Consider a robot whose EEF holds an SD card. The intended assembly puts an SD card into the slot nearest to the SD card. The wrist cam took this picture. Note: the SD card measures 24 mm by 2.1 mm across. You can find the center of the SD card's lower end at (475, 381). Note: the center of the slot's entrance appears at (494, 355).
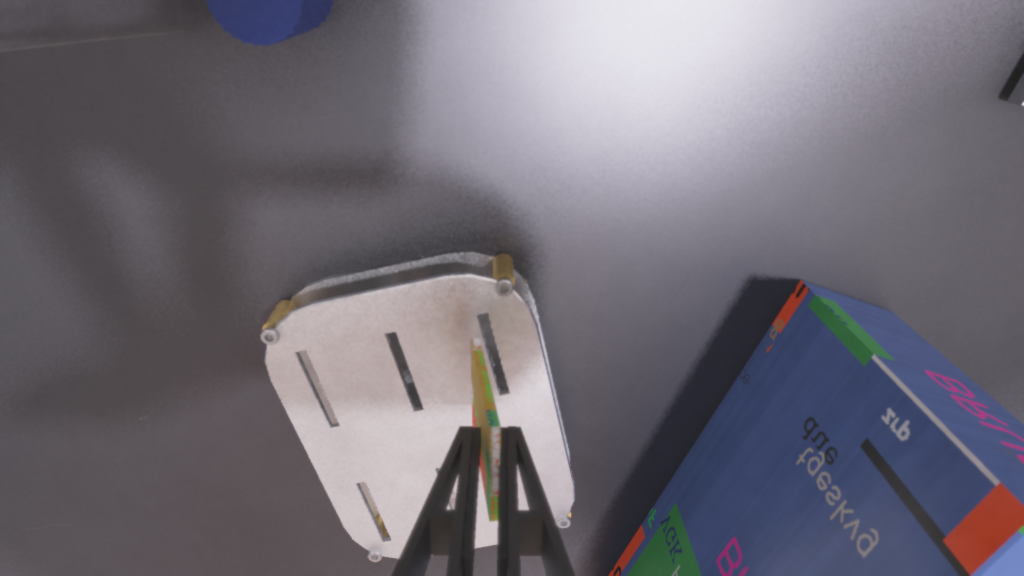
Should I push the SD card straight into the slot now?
No. Tilt the SD card's tail end 8 deg left and 2 deg to the far side, pivoting on its leading end. Roll it 13 deg counterclockwise, as seen from its tail end. Move the SD card 4.4 mm right and 2.9 mm to the near side. Then slide it straight in.
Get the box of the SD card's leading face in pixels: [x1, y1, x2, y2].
[470, 337, 480, 422]
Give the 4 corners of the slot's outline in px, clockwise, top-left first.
(477, 315), (487, 313), (509, 393), (500, 395)
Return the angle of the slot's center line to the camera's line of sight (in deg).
34 deg
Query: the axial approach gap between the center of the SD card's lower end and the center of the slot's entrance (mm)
6.6 mm
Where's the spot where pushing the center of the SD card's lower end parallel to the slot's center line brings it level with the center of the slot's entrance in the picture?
(476, 365)
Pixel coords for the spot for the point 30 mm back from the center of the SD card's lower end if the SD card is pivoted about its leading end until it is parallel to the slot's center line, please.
(472, 474)
